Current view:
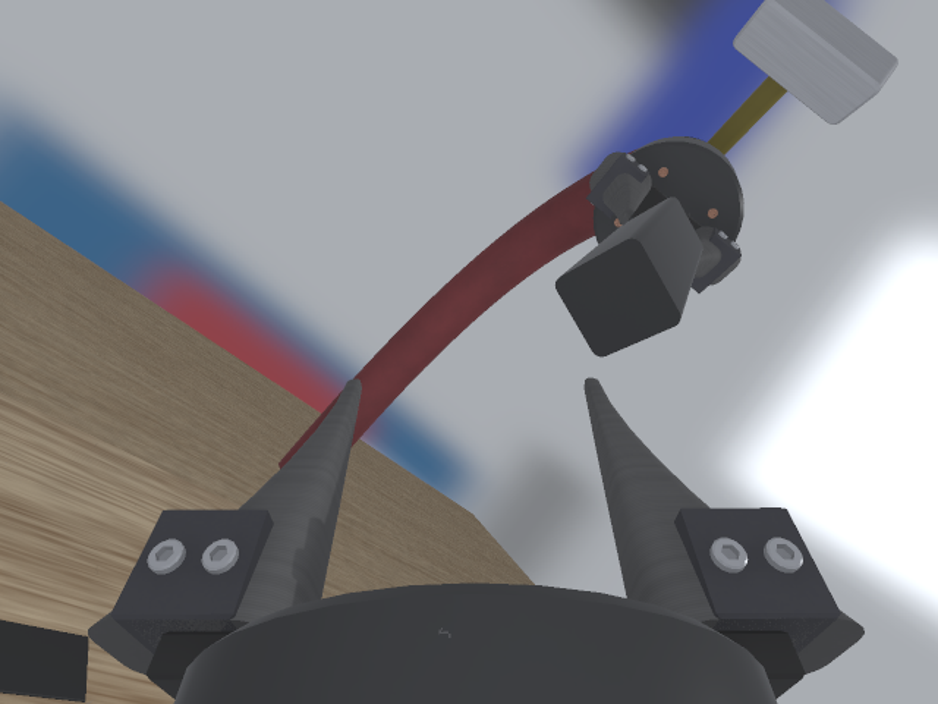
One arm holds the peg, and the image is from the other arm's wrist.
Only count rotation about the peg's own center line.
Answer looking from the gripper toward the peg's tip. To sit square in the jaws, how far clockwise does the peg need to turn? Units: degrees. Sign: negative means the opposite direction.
19

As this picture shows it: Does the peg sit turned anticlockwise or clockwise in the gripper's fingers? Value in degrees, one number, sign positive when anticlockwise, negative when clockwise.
-19
